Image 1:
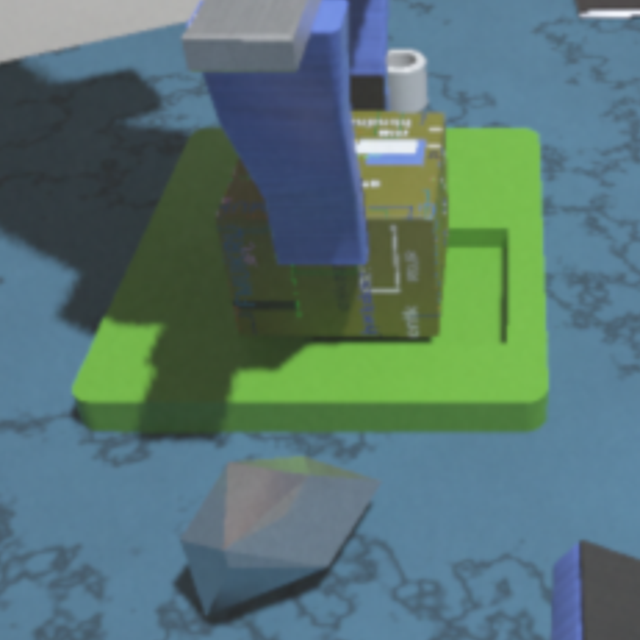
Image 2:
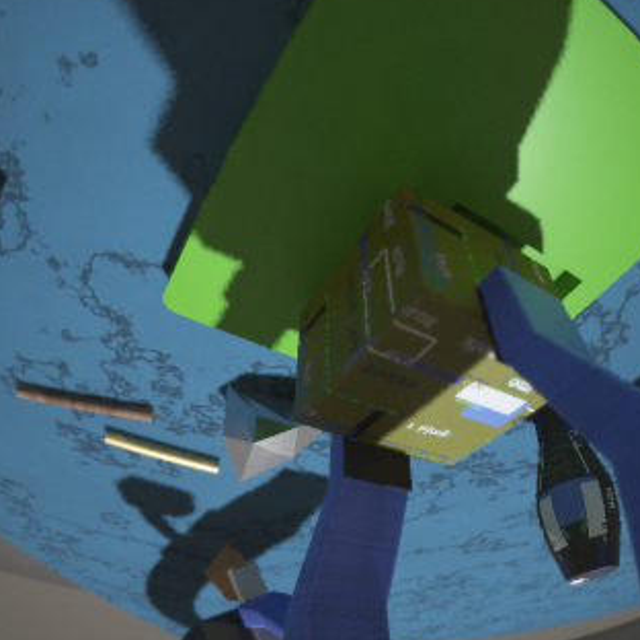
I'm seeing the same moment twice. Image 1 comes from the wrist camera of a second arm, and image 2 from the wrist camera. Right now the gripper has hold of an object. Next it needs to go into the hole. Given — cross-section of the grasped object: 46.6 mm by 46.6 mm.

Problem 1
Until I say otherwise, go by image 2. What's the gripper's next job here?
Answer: Move the object 10.7 mm to the right and 11.0 mm further from the camera. Then push it straight in.
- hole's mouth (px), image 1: (413, 281)
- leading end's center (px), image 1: (351, 277)
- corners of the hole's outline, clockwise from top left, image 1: (331, 227), (508, 228), (507, 343), (304, 343)
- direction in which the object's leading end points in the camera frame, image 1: [-0.01, 0.78, 0.63]
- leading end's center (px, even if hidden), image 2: (423, 289)
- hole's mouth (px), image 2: (468, 303)
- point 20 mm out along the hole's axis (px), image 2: (482, 361)
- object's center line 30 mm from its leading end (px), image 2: (440, 385)
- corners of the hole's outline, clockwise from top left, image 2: (457, 202), (583, 281), (473, 375), (347, 326)
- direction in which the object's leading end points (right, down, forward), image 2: [0.00, -0.69, 0.72]
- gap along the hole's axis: 1.8 mm
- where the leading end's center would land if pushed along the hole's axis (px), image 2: (422, 284)
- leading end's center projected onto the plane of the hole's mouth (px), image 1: (352, 283)
